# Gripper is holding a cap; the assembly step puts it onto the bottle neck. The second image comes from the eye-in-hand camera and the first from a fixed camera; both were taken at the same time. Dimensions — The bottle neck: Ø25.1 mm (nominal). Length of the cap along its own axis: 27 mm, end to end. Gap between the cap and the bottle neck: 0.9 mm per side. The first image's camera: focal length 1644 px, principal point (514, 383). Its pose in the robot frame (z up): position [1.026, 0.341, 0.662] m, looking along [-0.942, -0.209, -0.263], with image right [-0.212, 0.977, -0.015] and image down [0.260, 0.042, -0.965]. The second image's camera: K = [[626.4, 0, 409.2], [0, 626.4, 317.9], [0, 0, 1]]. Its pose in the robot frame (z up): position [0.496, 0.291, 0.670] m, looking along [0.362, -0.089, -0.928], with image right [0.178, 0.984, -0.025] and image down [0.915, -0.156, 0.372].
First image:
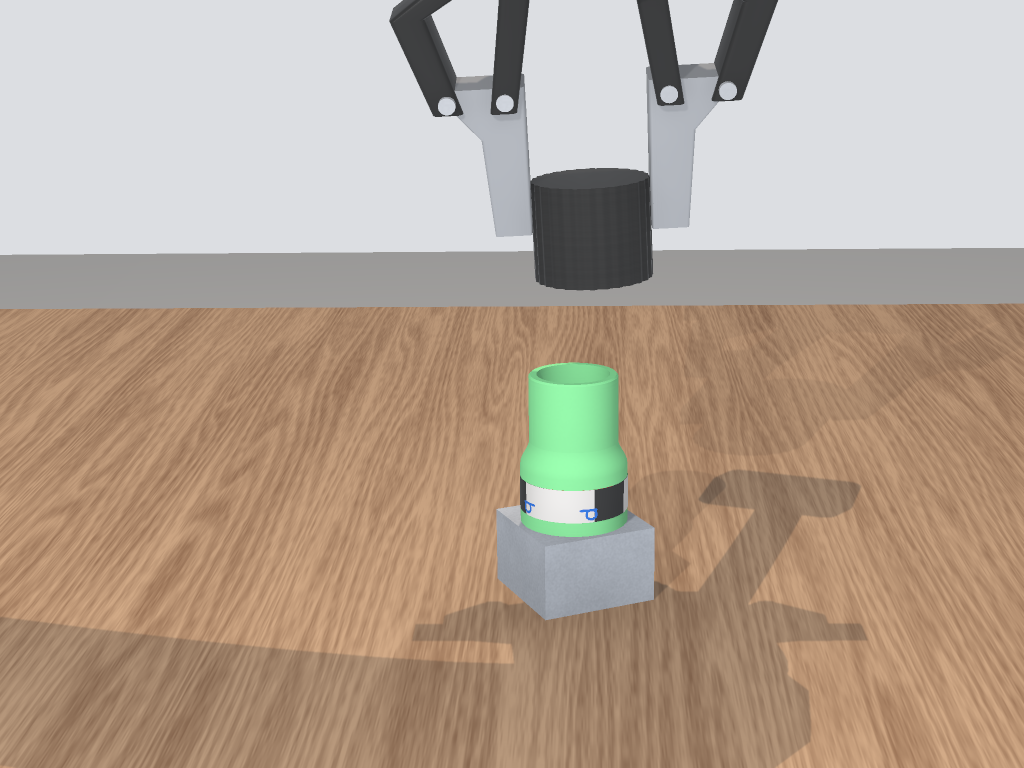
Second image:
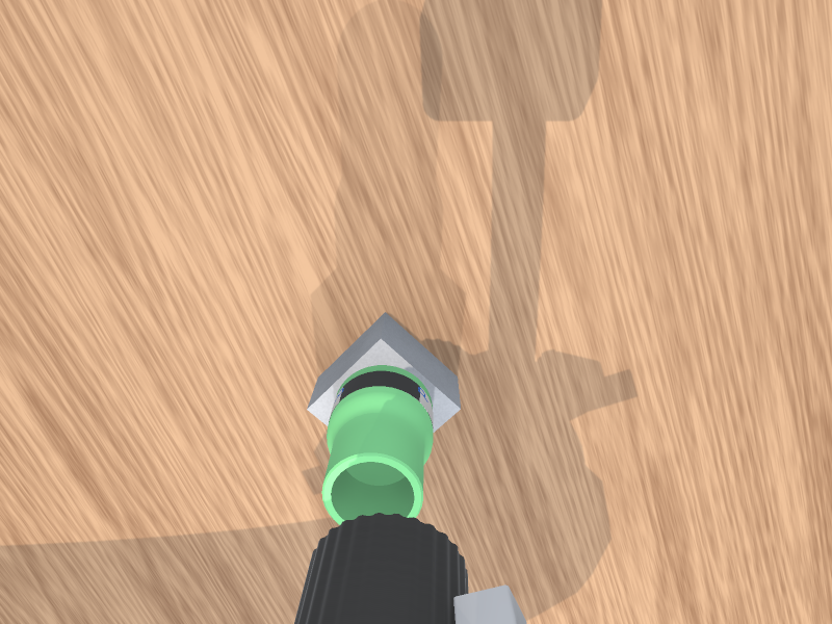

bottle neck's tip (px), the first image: (573, 373)
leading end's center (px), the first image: (594, 276)
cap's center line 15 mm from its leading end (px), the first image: (591, 222)
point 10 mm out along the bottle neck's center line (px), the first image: (573, 338)
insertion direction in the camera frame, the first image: [0.01, 0.96, 0.26]
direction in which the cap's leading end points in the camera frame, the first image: [0.06, 0.96, 0.29]
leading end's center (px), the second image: (388, 574)
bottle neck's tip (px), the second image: (372, 497)
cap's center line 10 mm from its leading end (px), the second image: (383, 616)
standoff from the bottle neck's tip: 28 mm
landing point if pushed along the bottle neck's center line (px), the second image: (394, 490)
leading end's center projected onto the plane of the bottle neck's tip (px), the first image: (594, 373)
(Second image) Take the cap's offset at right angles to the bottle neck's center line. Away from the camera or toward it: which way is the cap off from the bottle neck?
toward
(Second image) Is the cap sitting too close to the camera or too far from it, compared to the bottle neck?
Too close
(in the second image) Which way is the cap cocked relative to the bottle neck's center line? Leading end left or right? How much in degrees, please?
1° right
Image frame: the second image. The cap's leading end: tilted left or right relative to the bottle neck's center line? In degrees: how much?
1° right
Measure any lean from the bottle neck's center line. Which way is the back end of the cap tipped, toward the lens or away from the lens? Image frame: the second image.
Away from the lens
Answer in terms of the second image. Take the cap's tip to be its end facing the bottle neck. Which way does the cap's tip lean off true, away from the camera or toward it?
Toward
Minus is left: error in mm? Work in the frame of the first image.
6 mm
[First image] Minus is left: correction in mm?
-6 mm
